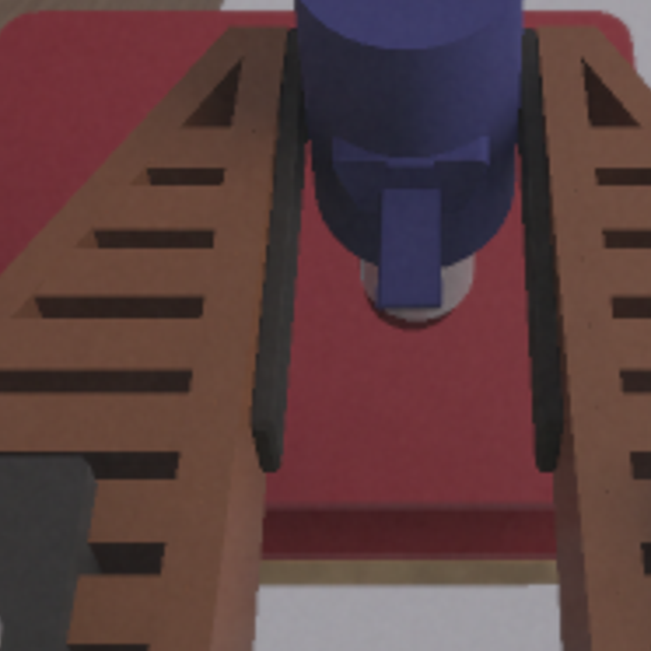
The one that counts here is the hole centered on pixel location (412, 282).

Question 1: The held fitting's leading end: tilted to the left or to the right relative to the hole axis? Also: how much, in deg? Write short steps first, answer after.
Leading end at [417, 266]
30 mm back along its center line: [410, 34]
If it were straight, that would be at [413, 50]
The difference has a component of 2.1 px to the left
At about 14.39 px/mm, that's 2.1 / 14.39 = 0.1 mm
Its back end leans asin(0.1 / 30) = 0° that way
So: 0 degrees

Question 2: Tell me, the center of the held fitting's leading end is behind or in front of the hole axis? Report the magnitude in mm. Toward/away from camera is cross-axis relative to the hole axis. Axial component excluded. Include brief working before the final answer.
Leading end at [417, 266], hole at [412, 282]
Gap along the axis ≈ 25.4 mm
Pushed straight in, it lands at [420, 399]
Its miss has a component of 117.3 px toward the viewer
Scale that way ≈ 10.14 px/mm
Offset = 117.3 / 10.14 = 11.6 mm
So: in front, 11.6 mm

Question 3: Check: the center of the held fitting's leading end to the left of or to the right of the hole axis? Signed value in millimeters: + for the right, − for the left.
0.5

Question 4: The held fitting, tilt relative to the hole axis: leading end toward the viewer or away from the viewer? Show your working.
If it were straight, the held fitting would be seen about 27° from end-on
It's seen about 30° from end-on
Its back end leans 30 - 27 = 3° away from the viewer, so its leading end points toward the viewer
So: toward
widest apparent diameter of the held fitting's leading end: 110 px
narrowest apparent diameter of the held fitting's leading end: 102 px
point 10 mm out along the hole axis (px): [411, 231]
